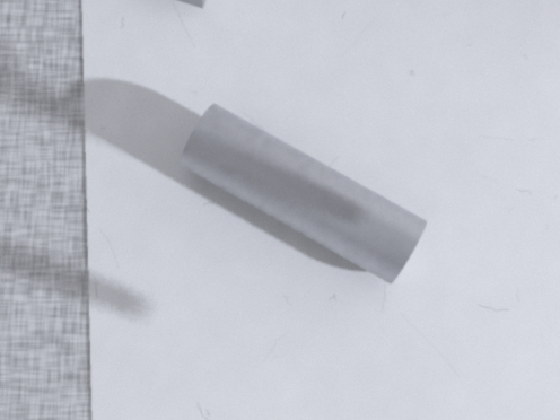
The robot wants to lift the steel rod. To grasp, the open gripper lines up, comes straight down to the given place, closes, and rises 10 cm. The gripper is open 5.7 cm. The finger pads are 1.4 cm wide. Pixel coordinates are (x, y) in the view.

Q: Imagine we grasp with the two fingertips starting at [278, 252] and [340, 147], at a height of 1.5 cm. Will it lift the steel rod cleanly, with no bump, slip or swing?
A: Yes.
